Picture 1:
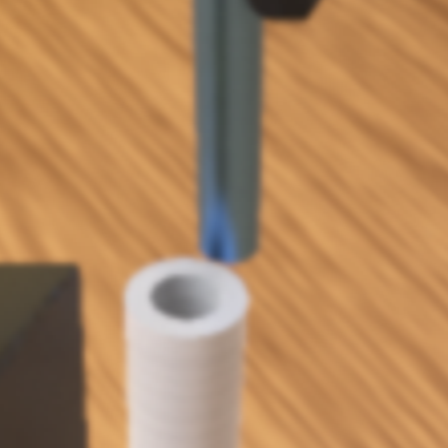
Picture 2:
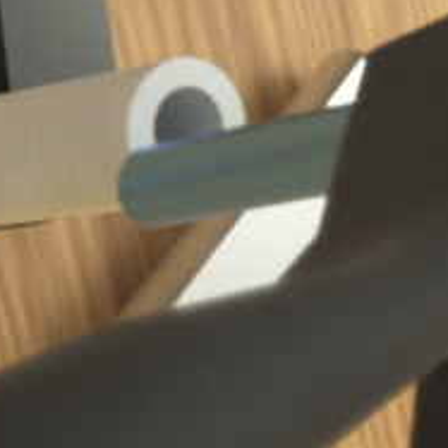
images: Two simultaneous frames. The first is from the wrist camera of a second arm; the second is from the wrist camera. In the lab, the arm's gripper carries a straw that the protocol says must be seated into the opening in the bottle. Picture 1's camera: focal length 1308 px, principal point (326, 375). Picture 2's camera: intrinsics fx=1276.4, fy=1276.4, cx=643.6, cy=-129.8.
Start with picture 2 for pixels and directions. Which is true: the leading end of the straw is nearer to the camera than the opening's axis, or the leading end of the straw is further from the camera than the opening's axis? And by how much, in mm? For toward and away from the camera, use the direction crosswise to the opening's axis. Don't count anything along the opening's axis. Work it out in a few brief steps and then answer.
Picture 2: tip at (150, 187), opening at (189, 128)
Picture 1: tip at (229, 243), opening at (186, 296)
Let g be the gap along the axis, d the offset away from picture 2's camera, and s the offset downward in picture 2
s ≈ 4.0 mm
In picture 2 it looks -3.2 mm out along the axis: 0.63 g + 0.77 d - 0.02 s = -3.2
In picture 1 it looks 5.2 mm out along the axis: 0.77 g - 0.21 d + 0.6 s = 5.2
Solving: g = 2.1 mm, d = -5.7 mm
So: 5.7 mm nearer

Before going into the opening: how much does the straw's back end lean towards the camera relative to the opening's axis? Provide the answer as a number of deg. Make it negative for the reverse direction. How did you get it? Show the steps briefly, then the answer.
If it were straight, the straw would be seen about 38° from end-on
It's seen about 40° from end-on
Its back end leans 40 - 38 = 2° further from the camera, so its tip points nearer to the camera
So: -2

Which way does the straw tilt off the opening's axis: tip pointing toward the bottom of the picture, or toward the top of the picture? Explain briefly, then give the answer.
Tip at (150, 187)
10 mm back along its center line: (246, 167)
If it were straight, that would be at (241, 174)
The difference has a component of 6.2 px toward the top of the picture
At about 14.19 px/mm, that's 6.2 / 14.19 = 0.4 mm
Its back end leans asin(0.4 / 10) = 2° that way, so its tip points toward the bottom of the picture
So: down
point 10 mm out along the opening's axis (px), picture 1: (187, 209)
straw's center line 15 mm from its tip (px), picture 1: (228, 113)
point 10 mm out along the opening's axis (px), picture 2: (276, 114)
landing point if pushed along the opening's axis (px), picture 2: (133, 189)
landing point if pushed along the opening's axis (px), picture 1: (228, 260)

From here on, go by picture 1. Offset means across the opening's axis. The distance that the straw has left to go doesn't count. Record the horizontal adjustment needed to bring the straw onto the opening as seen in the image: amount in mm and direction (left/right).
3.9 mm left
